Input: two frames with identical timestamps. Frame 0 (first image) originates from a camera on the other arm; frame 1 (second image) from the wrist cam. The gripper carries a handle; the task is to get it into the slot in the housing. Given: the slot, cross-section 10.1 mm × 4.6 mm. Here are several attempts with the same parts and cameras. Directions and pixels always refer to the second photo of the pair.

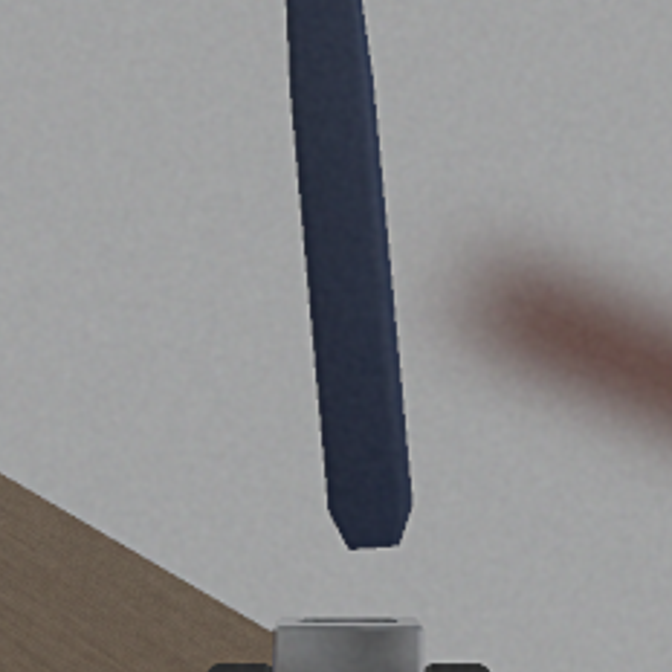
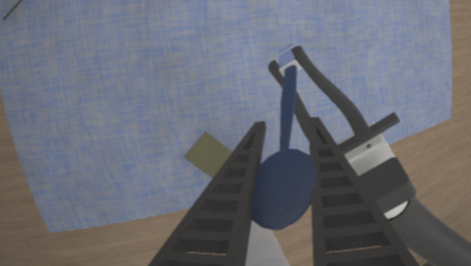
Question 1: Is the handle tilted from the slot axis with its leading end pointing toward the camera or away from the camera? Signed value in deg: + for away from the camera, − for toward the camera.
-2
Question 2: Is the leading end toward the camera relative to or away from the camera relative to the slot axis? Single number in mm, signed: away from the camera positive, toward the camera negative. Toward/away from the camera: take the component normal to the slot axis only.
-4.3

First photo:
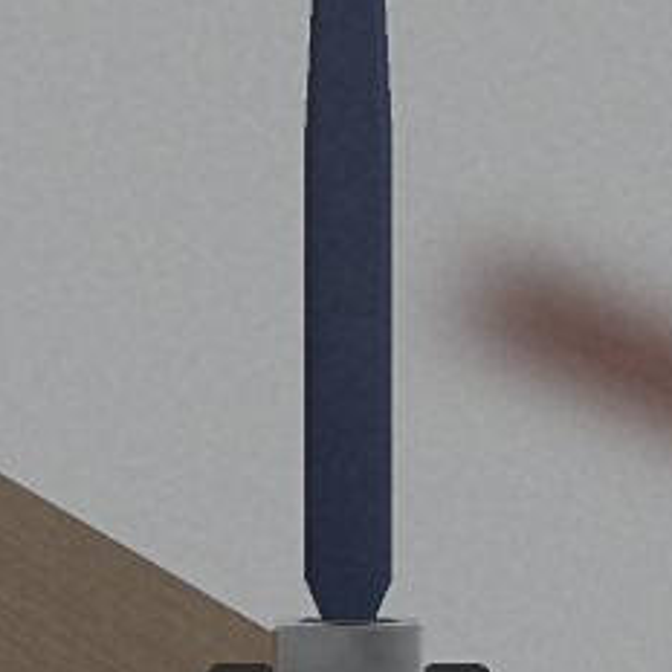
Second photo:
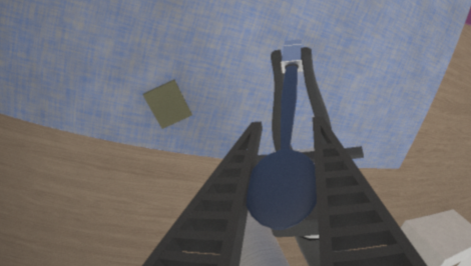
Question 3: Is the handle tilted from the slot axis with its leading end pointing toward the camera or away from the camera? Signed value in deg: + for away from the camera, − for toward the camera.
0
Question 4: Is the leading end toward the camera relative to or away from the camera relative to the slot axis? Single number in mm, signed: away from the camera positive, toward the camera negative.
0.0

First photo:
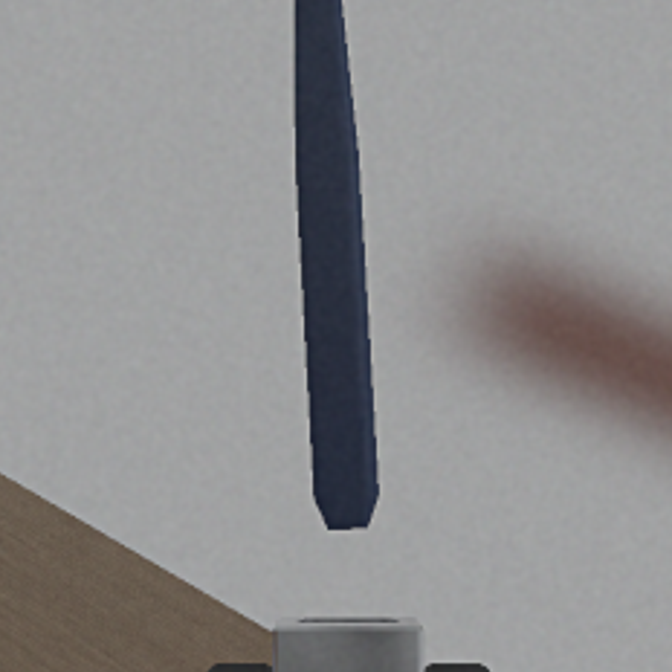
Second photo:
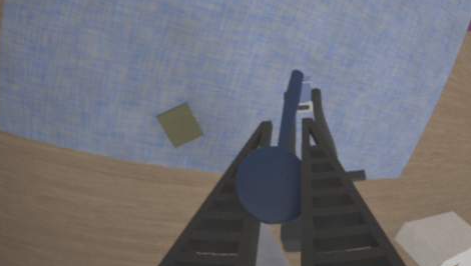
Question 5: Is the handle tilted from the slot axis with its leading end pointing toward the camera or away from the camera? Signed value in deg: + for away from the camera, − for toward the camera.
3
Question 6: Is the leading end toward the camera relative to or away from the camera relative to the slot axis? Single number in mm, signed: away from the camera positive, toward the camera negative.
-33.3

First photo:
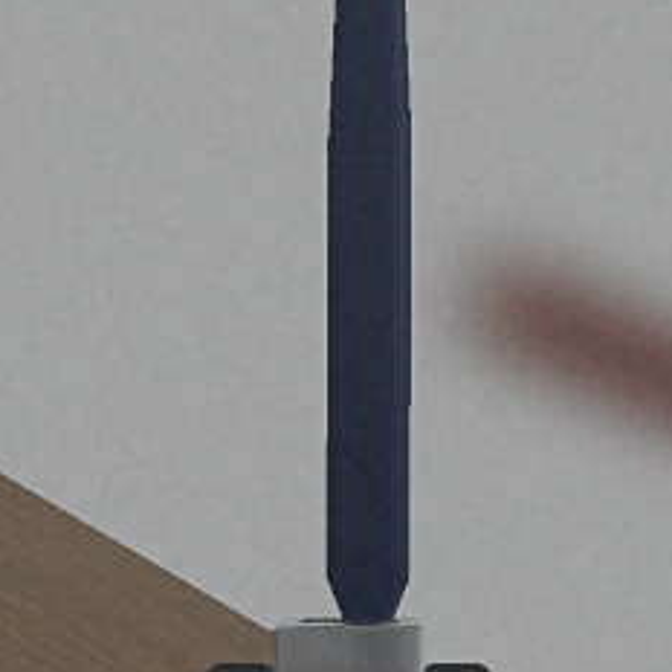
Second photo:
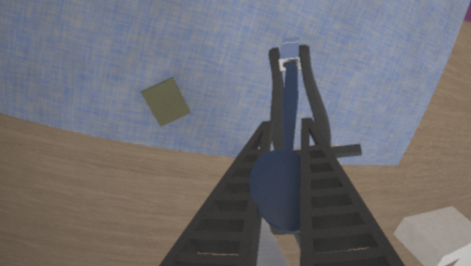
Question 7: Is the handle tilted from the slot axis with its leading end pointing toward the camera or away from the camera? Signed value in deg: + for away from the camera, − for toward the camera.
-1
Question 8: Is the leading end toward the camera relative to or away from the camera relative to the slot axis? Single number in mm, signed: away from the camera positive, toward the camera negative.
-0.3

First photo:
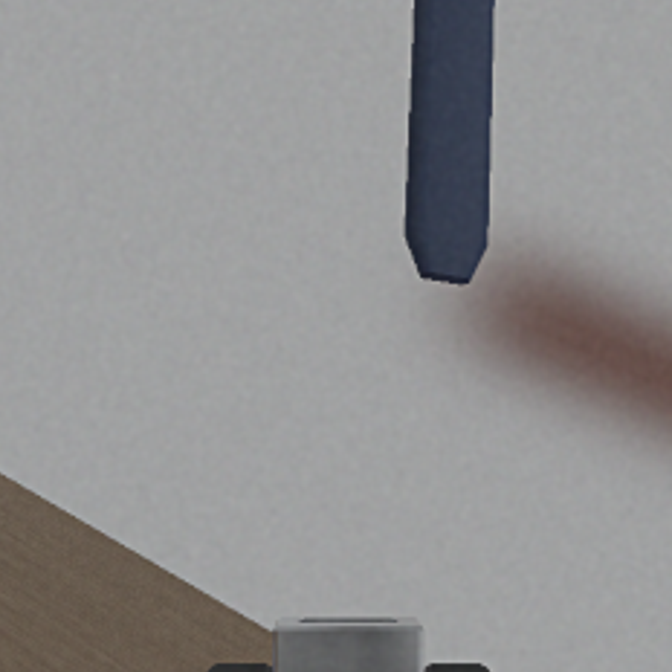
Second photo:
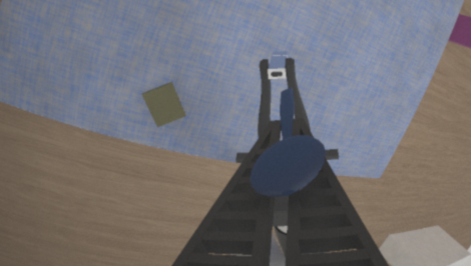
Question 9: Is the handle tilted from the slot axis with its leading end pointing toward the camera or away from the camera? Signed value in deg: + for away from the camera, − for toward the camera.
11
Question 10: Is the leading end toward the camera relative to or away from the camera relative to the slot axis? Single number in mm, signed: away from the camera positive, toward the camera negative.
-1.7

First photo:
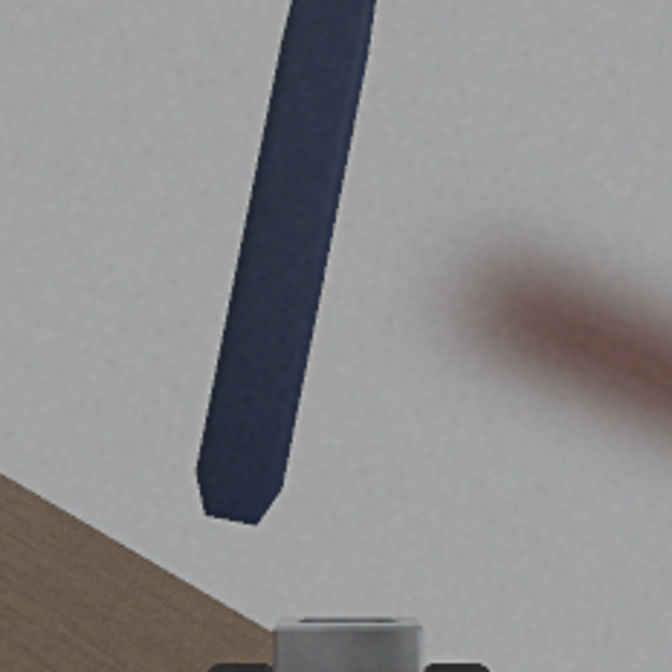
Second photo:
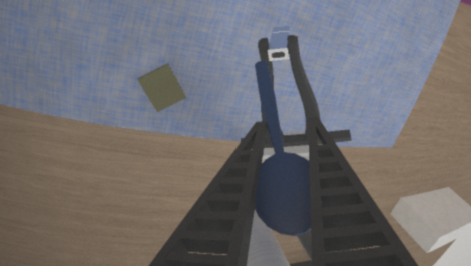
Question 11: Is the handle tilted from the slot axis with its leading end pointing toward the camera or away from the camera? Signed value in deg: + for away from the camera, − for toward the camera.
3
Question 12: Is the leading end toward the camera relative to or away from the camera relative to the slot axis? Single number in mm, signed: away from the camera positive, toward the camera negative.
3.7
